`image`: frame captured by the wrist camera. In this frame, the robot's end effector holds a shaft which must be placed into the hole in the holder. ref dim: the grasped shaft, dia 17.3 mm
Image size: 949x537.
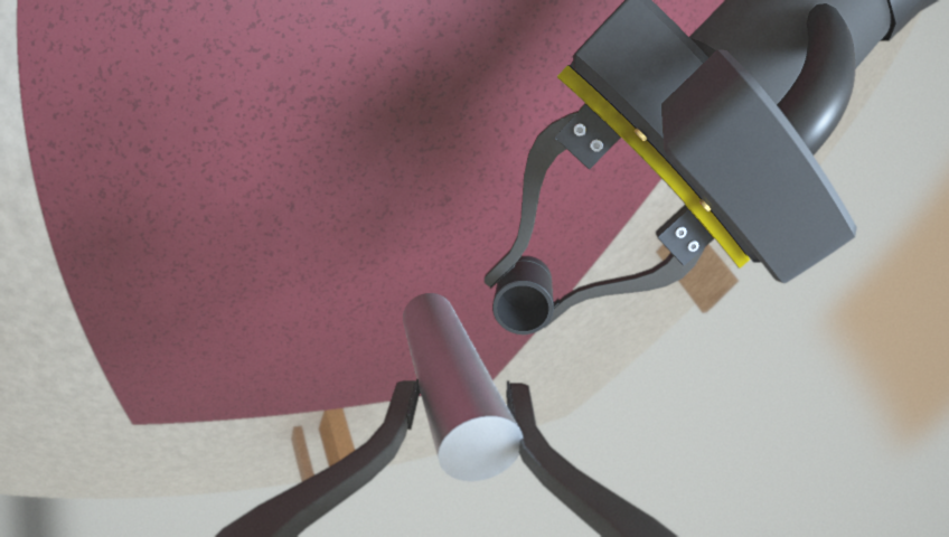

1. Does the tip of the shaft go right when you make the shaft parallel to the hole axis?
yes
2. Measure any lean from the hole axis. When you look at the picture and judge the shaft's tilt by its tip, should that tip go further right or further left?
The tip should go further right.
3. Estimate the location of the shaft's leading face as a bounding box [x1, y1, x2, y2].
[402, 293, 453, 340]
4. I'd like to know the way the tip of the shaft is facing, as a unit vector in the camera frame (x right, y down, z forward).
[-0.25, -0.29, 0.92]
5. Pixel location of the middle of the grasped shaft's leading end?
(428, 317)
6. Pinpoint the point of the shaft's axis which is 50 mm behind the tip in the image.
(462, 404)
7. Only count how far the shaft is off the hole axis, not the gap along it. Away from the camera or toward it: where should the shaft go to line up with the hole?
Away from it
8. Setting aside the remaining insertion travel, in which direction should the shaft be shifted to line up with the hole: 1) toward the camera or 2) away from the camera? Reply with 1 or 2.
2
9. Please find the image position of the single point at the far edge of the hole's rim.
(516, 330)
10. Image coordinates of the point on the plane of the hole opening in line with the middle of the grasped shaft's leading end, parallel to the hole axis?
(445, 282)
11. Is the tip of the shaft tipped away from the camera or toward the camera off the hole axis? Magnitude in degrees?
away, 11°
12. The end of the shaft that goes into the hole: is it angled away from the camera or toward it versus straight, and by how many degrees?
Away from the camera, 11°
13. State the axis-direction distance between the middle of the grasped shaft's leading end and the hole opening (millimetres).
28.1 mm
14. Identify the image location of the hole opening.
(522, 309)
